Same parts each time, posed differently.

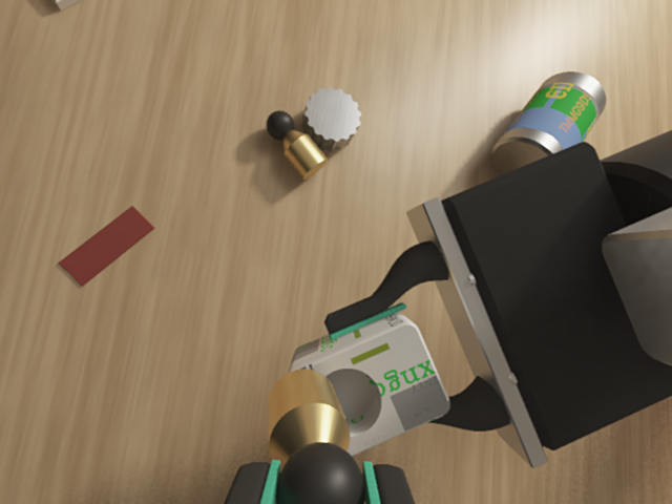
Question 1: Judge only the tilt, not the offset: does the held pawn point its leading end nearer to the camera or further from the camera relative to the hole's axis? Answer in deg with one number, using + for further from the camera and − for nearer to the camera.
-7

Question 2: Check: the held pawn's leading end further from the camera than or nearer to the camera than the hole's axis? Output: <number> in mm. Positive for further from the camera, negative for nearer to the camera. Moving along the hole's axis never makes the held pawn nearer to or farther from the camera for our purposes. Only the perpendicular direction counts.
-1.3
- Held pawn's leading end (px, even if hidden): [301, 400]
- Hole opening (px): [347, 402]
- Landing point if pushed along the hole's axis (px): [302, 397]

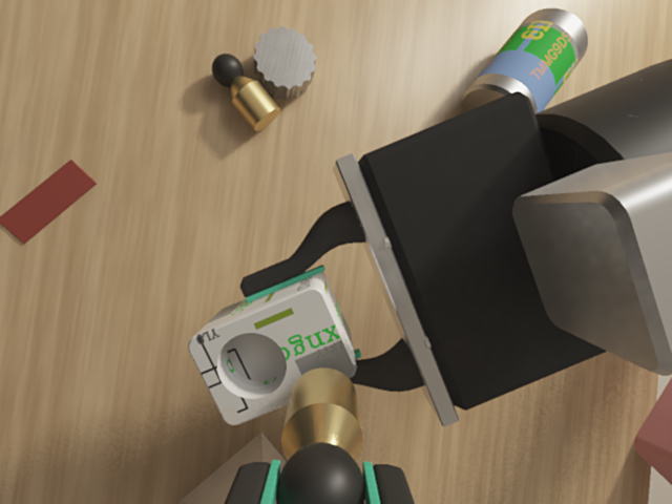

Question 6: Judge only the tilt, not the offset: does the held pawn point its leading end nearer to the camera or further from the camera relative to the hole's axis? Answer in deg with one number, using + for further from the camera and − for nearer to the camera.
0

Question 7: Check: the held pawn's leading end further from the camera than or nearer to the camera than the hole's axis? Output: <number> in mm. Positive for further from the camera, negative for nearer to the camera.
3.7
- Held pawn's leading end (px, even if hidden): [323, 398]
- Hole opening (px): [251, 366]
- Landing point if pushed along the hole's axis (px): [323, 394]
